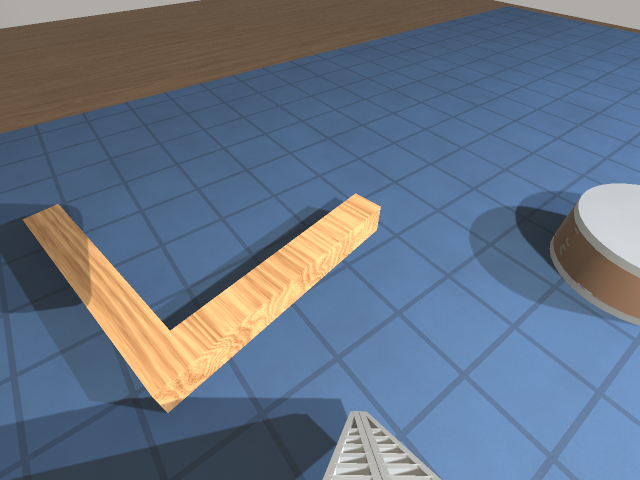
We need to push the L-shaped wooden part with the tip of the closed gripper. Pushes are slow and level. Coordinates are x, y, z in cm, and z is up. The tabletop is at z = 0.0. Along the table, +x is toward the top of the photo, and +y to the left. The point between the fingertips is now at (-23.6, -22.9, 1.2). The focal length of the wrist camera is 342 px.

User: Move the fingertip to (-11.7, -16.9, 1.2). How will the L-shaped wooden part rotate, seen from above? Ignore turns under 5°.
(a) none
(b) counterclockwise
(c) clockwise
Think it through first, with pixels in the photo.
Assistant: The push goes from (358, 427) to (252, 228).
In the photo, it goes mostly up.
The center of mass is at (194, 280).
The push's line passes right of the center of mass.
Pushing up, right of the center of mass, turns it counterclockwise.
Answer: b

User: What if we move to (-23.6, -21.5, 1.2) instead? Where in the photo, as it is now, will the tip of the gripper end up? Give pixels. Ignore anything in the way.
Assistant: (324, 427)

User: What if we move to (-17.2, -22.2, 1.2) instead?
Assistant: (335, 297)

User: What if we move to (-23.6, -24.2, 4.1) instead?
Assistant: (403, 401)

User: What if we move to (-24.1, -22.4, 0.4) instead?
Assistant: (345, 448)
